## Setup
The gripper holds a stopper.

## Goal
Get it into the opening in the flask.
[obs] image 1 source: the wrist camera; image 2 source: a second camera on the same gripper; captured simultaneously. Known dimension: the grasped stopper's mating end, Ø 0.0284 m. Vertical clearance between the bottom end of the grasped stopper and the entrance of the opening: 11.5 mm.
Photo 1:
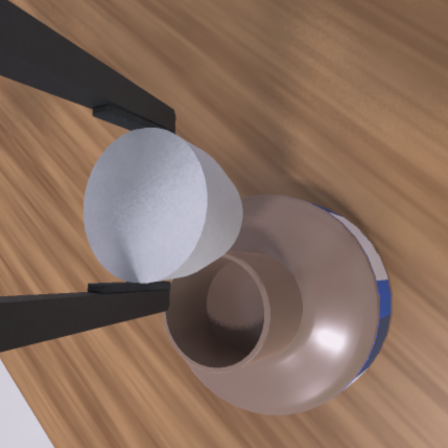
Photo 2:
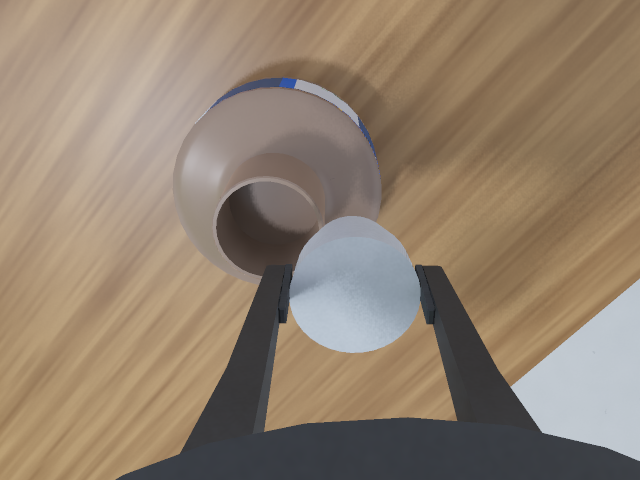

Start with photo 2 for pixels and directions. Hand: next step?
Move the stopper 23 mm to the left. Then guide it straight in.
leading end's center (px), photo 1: [199, 216]
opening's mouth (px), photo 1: [211, 311]
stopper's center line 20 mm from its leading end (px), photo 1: [149, 207]
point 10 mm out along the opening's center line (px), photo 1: [191, 314]
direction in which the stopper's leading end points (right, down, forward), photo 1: [0.57, 0.00, 0.82]
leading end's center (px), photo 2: [352, 255]
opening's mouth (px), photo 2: [267, 230]
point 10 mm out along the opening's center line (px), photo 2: [263, 245]
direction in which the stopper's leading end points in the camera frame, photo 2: [0.02, -0.40, 0.92]
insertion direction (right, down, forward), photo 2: [0.02, -0.40, 0.92]
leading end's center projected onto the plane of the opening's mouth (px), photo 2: [350, 237]
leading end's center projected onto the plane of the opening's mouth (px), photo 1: [222, 220]

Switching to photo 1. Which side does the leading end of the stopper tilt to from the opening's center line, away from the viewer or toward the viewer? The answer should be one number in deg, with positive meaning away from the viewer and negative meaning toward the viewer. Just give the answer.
0.0
